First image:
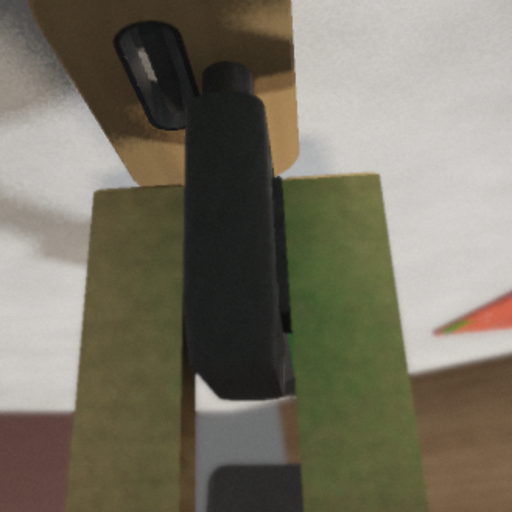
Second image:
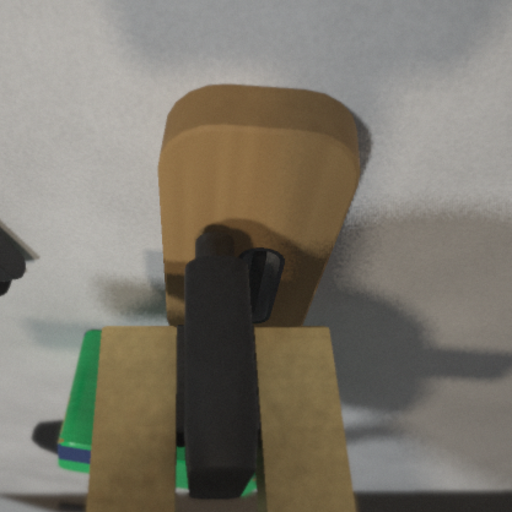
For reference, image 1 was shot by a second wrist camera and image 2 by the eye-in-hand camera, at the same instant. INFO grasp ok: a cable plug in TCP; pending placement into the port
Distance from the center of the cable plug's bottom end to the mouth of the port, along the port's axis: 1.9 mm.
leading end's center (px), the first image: [234, 112]
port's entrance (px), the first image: [163, 82]
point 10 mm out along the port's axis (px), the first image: [170, 150]
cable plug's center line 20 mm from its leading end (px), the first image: [238, 250]
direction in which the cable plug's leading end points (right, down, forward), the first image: [0.00, -0.86, 0.51]
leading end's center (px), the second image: [212, 272]
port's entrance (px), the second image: [255, 290]
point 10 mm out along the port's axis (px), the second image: [252, 337]
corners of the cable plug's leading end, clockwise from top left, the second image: [195, 231], [235, 231], [225, 304], [193, 304]
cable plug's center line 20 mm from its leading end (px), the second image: [215, 380]
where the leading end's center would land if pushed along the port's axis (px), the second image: [213, 263]
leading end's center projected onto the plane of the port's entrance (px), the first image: [232, 100]
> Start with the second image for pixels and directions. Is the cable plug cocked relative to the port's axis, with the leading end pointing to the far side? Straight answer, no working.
no
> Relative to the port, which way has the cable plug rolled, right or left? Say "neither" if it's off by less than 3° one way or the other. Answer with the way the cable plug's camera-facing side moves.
neither
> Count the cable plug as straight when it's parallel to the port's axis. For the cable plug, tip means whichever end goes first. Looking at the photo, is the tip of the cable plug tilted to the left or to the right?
To the left.
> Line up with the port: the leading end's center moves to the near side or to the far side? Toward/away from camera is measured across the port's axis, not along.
far side
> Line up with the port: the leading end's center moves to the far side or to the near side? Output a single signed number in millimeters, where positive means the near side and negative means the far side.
-8.1
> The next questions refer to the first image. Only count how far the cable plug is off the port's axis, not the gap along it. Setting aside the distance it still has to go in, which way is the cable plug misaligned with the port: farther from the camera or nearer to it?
Farther
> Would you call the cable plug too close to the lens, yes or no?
No
